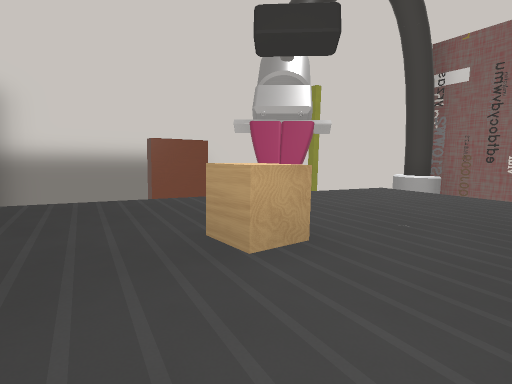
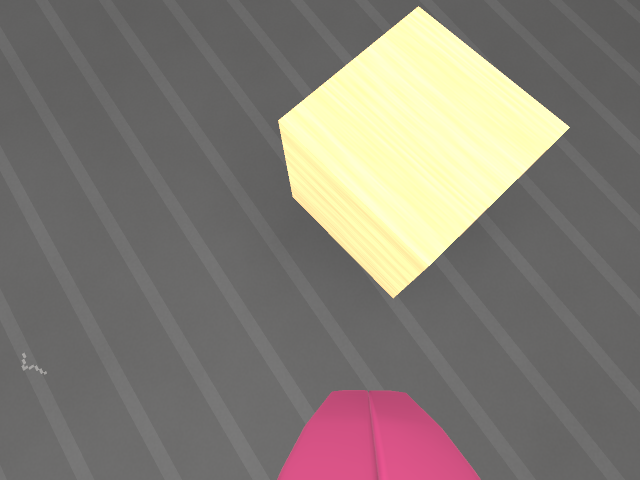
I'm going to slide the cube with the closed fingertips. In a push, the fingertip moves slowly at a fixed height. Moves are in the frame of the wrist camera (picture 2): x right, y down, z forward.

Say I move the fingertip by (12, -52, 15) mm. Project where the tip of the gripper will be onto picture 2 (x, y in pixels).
(409, 174)

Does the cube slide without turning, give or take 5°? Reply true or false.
false

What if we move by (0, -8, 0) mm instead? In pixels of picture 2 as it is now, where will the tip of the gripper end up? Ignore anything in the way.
(366, 361)

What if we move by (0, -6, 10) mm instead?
(363, 356)
